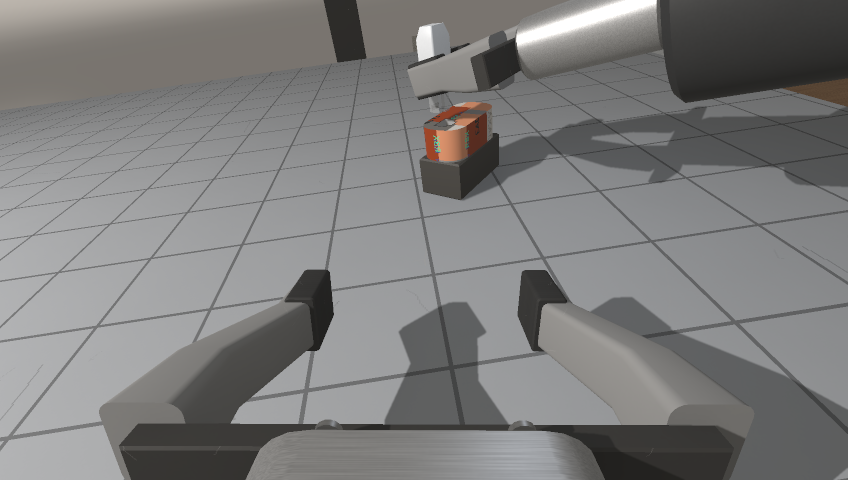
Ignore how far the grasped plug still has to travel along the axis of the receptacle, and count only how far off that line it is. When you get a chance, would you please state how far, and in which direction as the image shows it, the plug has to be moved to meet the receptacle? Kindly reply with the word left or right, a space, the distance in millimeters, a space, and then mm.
right 2.4 mm
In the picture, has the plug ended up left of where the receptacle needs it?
Yes
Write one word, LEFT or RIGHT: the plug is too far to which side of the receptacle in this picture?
LEFT
